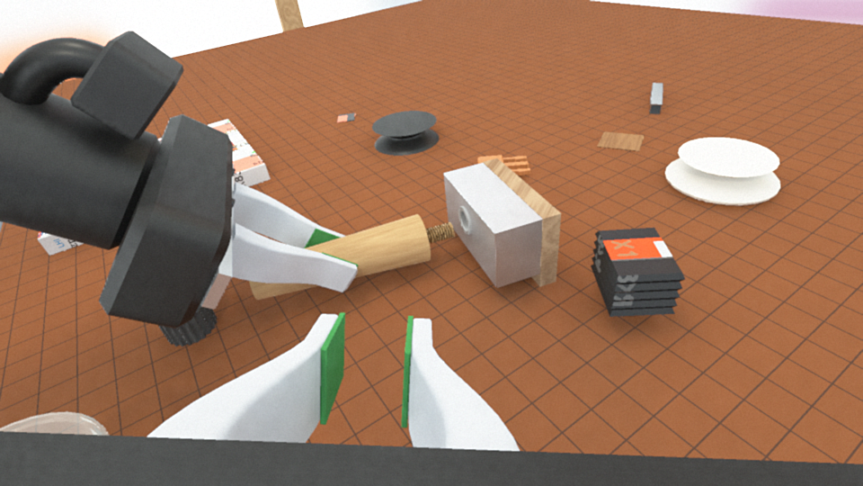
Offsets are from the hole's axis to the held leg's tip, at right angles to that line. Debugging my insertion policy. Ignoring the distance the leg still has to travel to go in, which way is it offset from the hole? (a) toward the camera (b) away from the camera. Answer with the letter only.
b
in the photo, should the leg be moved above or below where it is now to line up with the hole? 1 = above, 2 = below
1
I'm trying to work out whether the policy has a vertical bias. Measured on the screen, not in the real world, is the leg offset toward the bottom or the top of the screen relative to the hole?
Bottom
